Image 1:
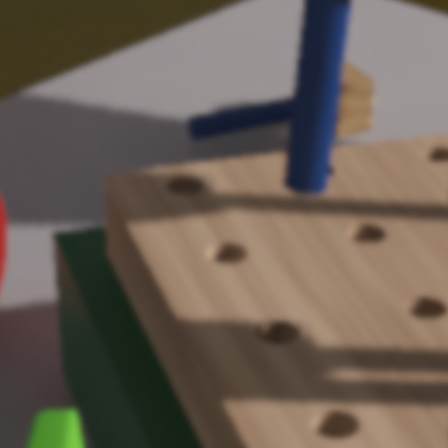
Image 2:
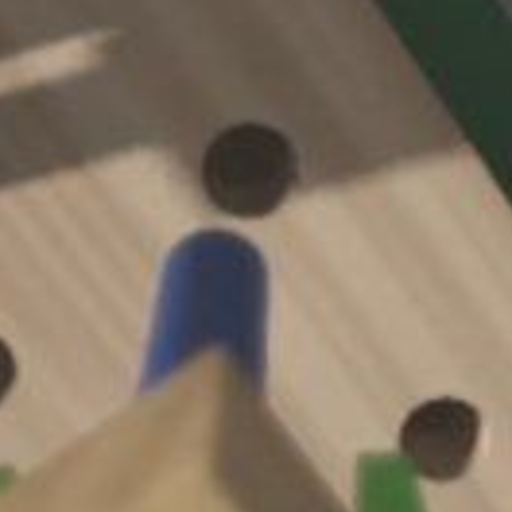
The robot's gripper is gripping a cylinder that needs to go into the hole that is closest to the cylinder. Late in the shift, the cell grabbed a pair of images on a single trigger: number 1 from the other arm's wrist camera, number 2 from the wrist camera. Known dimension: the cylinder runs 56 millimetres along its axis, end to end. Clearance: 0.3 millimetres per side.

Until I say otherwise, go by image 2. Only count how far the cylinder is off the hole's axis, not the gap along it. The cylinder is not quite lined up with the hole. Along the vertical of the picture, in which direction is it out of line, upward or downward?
Downward
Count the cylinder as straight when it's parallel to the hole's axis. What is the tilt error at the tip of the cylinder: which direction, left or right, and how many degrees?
Right, 4°
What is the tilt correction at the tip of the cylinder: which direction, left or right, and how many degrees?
Left, 4°
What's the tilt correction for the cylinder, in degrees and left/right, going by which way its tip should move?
4° left
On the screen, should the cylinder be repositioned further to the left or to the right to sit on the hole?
It should be repositioned further to the right.
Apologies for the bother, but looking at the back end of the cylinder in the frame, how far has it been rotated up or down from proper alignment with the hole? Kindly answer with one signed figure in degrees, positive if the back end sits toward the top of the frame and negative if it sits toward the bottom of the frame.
-2°
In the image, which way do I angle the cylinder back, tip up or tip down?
Tip down
